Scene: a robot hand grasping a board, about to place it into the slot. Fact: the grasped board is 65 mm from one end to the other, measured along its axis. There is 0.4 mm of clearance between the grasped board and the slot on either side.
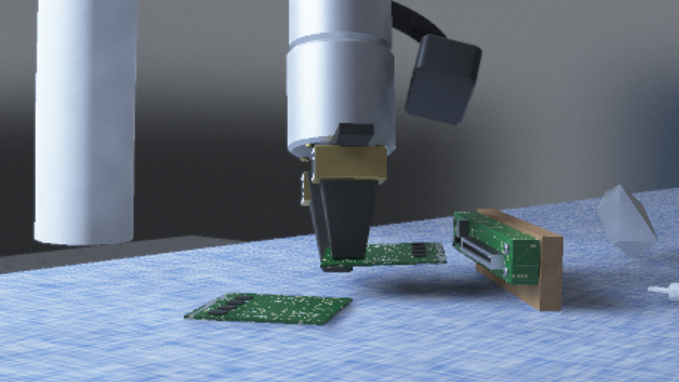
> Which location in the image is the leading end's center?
[444, 252]
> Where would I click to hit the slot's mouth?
[475, 252]
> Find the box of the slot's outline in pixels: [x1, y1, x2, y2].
[462, 242, 490, 263]
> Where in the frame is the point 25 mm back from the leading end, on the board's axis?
[397, 253]
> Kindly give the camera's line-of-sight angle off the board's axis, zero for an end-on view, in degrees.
88
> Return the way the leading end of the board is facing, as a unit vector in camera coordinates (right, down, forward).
[1.00, -0.03, 0.06]
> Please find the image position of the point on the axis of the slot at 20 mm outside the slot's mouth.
[438, 252]
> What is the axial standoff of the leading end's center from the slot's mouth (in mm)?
14
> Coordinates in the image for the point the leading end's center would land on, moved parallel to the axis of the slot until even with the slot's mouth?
[469, 252]
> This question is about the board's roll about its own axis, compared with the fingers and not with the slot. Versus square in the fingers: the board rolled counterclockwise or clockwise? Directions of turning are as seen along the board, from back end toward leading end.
clockwise
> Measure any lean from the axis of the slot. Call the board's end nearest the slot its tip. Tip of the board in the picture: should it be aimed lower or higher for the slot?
lower
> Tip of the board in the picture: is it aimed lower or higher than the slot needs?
higher
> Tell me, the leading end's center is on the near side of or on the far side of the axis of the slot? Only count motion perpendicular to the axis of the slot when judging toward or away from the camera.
far side
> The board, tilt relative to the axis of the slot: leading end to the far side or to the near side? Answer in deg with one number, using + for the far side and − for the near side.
-9
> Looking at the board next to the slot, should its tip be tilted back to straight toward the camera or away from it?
Its tip should be tilted back away from the camera.
